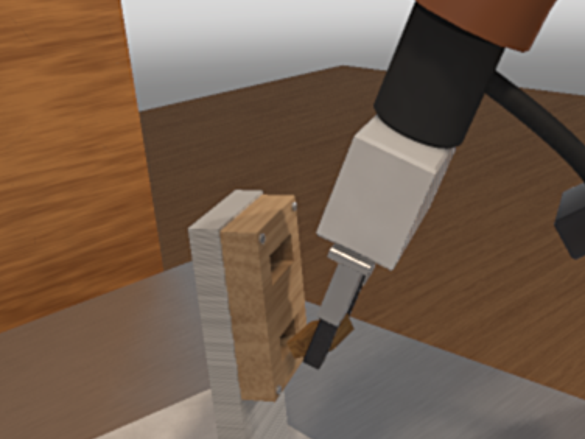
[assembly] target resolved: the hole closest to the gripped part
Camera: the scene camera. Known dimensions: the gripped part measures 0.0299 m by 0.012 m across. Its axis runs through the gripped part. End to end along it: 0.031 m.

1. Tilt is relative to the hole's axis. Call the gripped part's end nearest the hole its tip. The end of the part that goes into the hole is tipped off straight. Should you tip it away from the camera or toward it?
toward
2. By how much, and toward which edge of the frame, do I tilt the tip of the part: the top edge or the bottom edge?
12° toward the top edge
